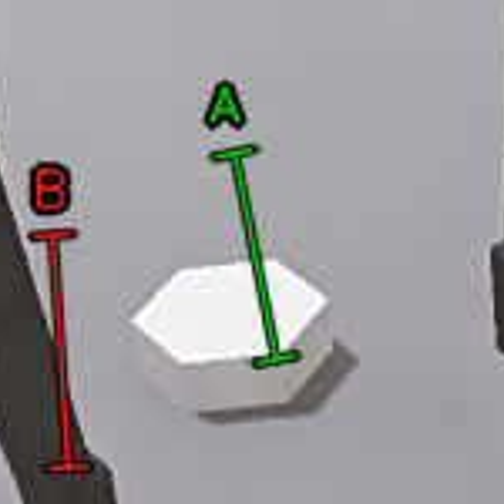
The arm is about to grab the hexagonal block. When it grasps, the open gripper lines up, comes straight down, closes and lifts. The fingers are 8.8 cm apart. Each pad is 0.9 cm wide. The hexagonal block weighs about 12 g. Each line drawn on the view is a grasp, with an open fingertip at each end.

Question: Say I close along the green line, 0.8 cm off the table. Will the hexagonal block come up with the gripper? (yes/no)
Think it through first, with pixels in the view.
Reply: Open fingertips: [234, 153] and [276, 359]
Way in: a finger hits the hexagonal block at [249, 346].
Answer: no
